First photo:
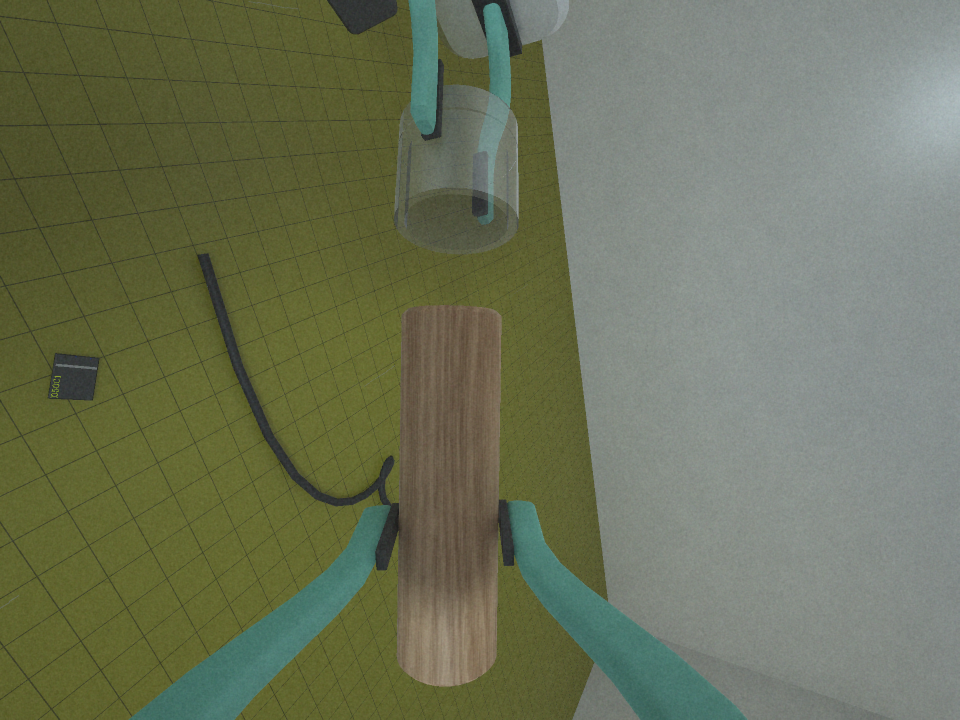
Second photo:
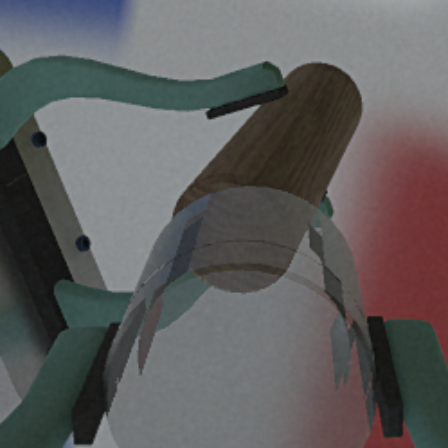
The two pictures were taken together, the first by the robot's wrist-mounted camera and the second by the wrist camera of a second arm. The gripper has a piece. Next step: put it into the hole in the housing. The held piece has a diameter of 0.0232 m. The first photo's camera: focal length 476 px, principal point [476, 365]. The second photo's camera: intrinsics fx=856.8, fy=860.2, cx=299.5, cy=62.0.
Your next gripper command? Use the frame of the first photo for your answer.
Swing the piece's back end 14° closer to the camera, pivoting on its tip. Shift the piece 5.0 mm farther from the camera. Then push it straight in.
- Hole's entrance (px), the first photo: [456, 225]
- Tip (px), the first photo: [451, 310]
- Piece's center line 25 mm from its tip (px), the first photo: [450, 417]
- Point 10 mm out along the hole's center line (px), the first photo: [455, 260]
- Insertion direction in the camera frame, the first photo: [0.01, -0.97, 0.25]
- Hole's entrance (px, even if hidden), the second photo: [251, 290]
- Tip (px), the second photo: [230, 237]
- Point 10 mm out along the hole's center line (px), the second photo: [254, 263]
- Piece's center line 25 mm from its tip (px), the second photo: [266, 183]
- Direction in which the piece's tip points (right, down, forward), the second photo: [-0.22, 0.25, -0.94]
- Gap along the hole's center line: 25.4 mm
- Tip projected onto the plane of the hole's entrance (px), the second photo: [218, 299]
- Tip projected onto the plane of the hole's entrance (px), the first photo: [454, 214]
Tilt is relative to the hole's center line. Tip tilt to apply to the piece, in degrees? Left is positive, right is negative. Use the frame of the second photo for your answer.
-12°
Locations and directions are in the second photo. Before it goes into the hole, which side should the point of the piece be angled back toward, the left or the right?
It should be angled back toward the right.
